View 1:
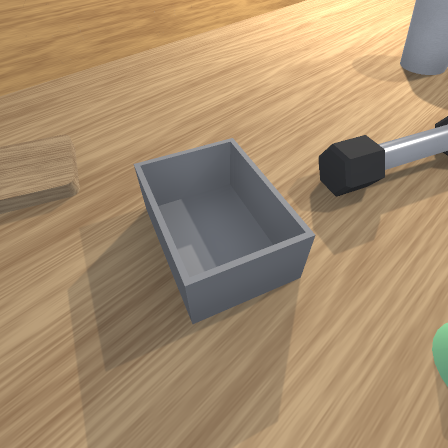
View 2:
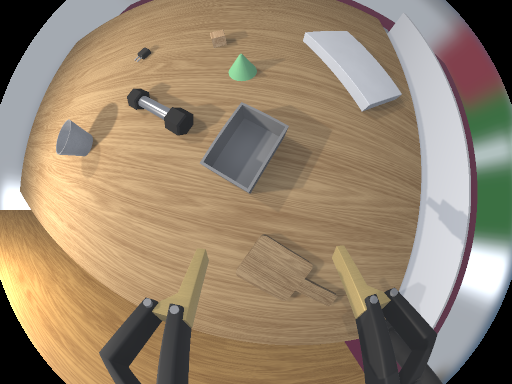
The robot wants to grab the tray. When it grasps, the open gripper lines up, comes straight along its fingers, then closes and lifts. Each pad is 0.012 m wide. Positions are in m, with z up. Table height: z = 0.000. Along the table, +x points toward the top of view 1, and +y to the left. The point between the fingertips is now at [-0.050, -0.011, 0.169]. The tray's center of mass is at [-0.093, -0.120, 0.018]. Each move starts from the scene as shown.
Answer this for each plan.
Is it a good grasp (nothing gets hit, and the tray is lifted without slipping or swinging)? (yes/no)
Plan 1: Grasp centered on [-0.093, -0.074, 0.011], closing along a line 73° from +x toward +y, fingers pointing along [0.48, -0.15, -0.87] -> yes
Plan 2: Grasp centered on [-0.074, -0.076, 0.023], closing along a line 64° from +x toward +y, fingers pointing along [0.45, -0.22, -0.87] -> yes
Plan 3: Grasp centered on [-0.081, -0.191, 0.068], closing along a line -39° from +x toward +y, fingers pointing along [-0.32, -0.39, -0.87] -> no
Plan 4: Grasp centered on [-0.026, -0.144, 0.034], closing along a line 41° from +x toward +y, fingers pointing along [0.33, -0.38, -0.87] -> no
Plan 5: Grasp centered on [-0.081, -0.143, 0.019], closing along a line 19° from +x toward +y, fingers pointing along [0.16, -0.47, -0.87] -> no
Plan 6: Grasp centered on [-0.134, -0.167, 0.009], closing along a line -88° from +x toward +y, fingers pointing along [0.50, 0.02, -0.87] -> no
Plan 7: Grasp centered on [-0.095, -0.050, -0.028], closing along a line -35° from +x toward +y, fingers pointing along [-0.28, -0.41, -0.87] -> no
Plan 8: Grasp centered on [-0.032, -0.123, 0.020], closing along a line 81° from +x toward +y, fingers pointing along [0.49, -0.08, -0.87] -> no
